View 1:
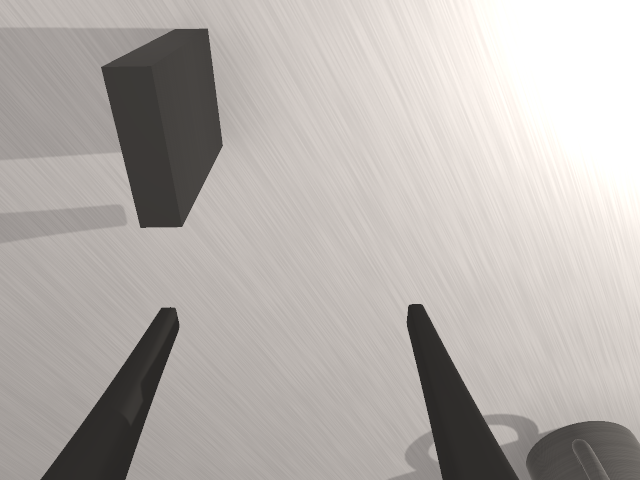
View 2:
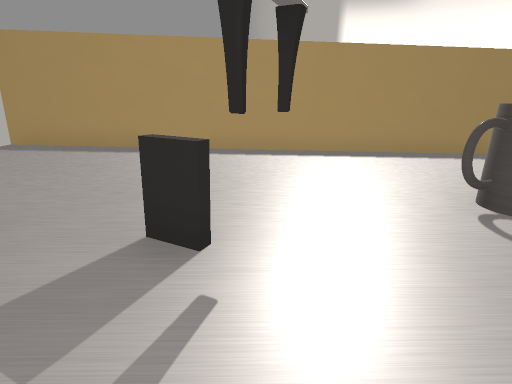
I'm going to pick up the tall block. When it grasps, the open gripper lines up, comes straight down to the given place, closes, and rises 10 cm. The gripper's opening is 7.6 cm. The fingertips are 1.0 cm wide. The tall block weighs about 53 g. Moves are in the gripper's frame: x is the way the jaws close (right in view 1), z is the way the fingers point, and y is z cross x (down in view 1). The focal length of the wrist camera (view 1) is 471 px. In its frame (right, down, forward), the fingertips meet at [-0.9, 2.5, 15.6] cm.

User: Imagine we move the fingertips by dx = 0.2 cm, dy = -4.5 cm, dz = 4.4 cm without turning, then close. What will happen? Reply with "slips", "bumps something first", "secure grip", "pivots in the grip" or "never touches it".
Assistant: bumps something first

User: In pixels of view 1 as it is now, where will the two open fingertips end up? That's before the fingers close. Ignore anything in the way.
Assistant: [193, 141] and [403, 138]
